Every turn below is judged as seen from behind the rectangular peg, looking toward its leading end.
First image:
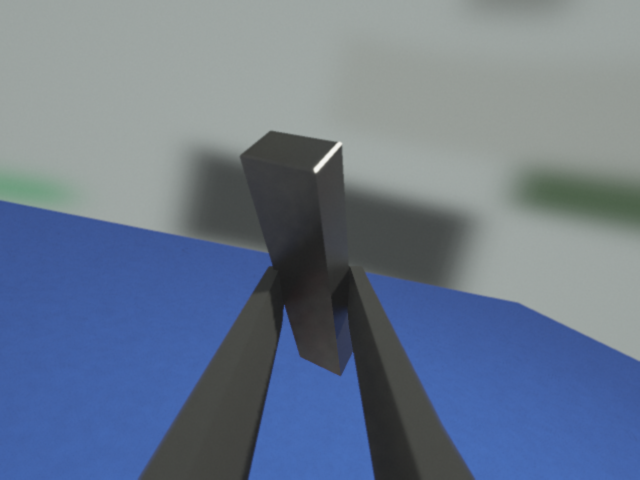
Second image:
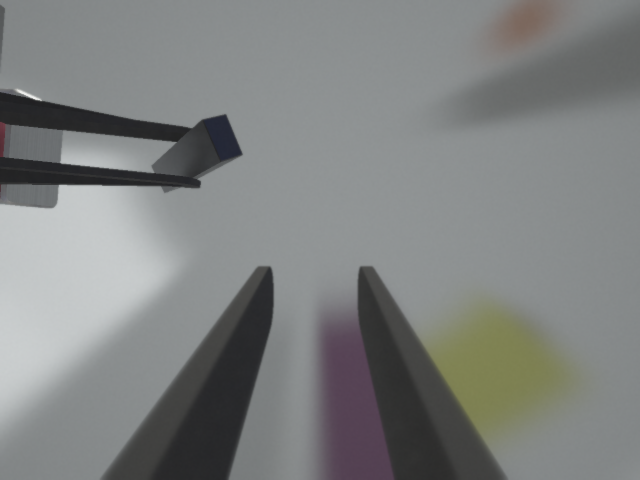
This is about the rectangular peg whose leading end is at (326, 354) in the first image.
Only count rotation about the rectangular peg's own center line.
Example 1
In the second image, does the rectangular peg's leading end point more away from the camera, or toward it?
toward
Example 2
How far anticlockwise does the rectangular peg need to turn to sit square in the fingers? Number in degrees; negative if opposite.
28.2
